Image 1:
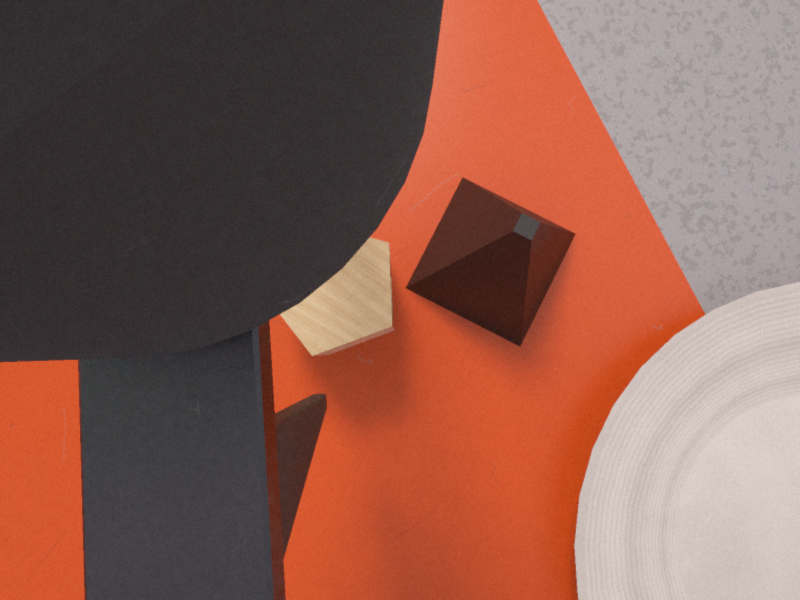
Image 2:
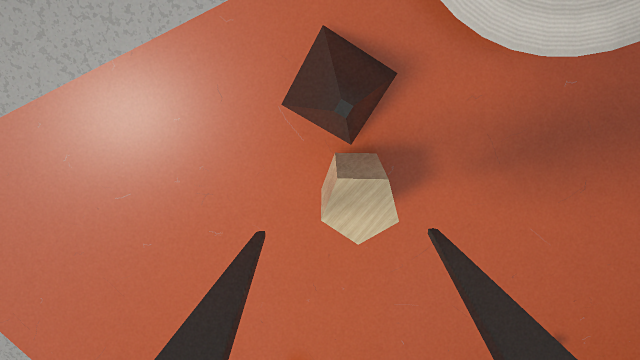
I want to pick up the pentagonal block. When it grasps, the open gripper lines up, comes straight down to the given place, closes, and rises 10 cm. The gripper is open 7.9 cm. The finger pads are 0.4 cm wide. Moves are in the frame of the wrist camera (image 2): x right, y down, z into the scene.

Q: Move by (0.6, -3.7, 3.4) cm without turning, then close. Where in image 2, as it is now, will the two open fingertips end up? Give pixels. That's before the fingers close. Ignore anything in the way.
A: (284, 162) and (417, 160)

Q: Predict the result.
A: It's held firmly, and lifts cleanly.
